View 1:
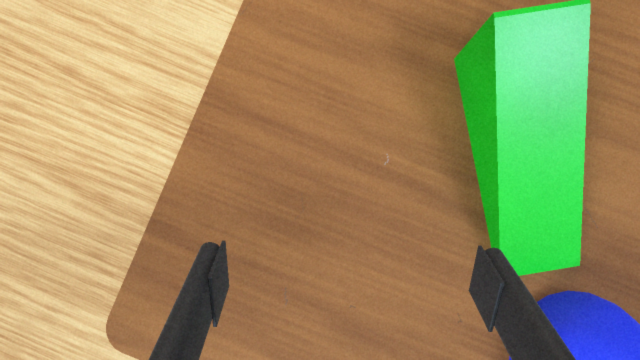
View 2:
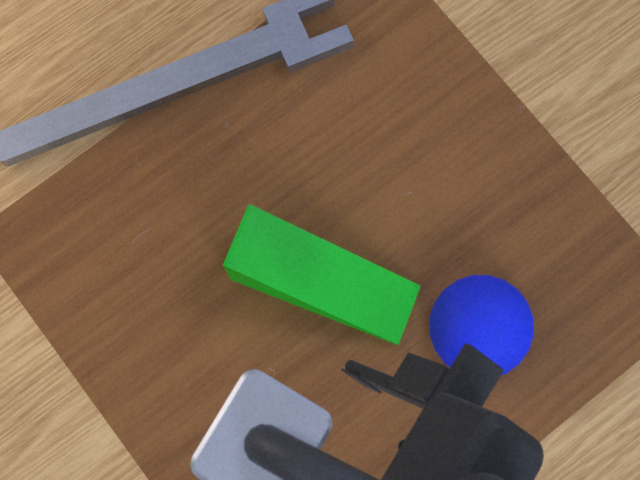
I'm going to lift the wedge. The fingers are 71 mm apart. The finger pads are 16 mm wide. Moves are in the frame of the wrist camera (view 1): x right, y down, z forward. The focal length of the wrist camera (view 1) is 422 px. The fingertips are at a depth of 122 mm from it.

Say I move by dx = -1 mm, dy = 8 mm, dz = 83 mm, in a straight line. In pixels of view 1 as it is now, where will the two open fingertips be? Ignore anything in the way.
[263, 246] and [409, 249]

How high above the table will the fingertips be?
-22 mm

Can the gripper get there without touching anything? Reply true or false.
false
